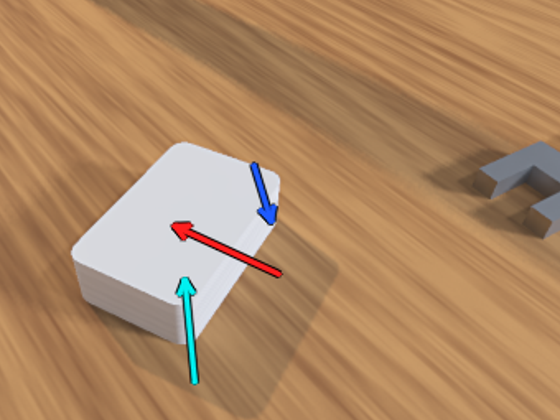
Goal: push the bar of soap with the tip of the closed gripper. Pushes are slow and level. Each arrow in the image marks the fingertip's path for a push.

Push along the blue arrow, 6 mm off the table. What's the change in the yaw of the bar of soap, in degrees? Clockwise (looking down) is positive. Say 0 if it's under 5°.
28
